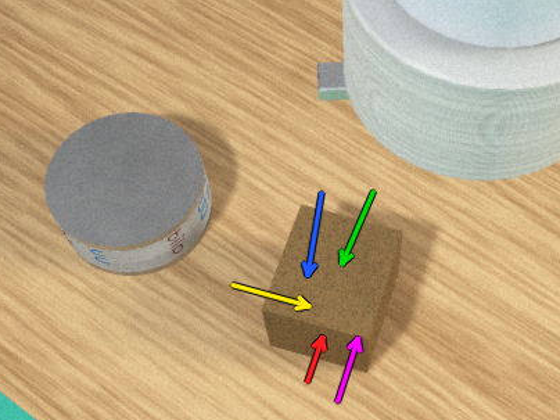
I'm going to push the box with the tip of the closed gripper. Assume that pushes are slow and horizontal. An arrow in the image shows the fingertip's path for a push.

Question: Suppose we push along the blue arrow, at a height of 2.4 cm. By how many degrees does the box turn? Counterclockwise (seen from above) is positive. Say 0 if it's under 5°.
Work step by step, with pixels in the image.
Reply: The push goes from (321, 193) to (307, 275).
In the image, it goes mostly down.
The center of mass is at (334, 289).
The push's line passes left of the center of mass.
Pushing down, left of the center of mass, turns it counterclockwise.
Answer: 23
